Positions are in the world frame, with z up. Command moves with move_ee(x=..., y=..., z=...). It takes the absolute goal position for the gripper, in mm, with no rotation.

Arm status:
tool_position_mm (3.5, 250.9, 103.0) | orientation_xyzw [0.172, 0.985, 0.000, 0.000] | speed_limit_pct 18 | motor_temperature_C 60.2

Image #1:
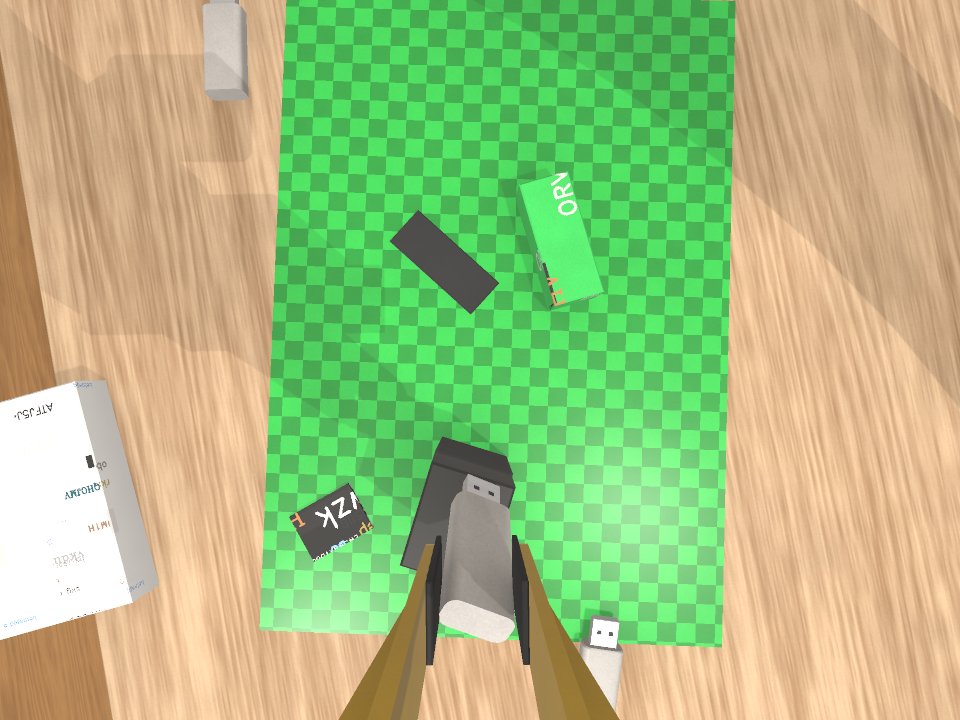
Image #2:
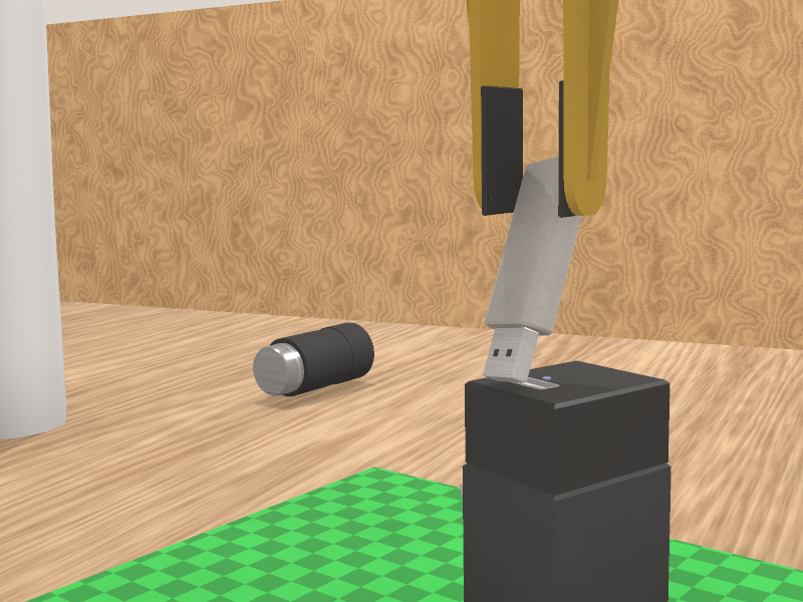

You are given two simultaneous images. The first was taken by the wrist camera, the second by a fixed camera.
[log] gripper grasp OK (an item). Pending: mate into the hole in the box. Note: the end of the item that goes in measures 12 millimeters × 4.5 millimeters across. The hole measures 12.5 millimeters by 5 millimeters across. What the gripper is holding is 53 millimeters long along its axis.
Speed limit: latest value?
18%
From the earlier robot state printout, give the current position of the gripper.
(3.5, 250.9, 103.0)
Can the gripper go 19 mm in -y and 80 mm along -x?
move_ee(x=-76.5, y=231.9, z=103.0)
